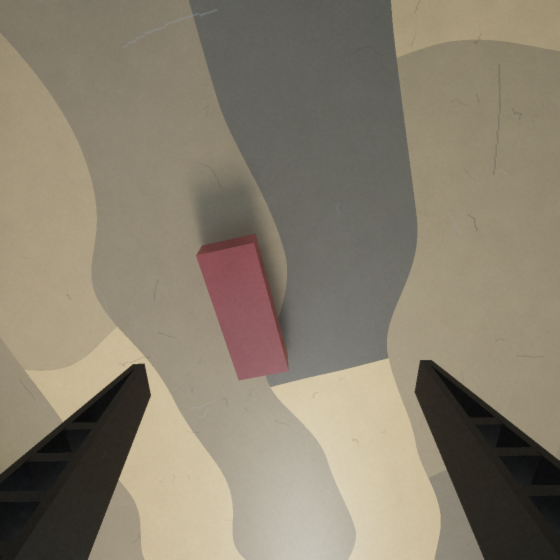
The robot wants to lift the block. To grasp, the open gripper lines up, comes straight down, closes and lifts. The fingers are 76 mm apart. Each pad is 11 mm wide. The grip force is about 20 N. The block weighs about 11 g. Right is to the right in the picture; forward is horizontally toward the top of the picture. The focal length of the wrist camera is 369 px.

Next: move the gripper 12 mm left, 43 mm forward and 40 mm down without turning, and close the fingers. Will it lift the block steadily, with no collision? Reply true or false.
false
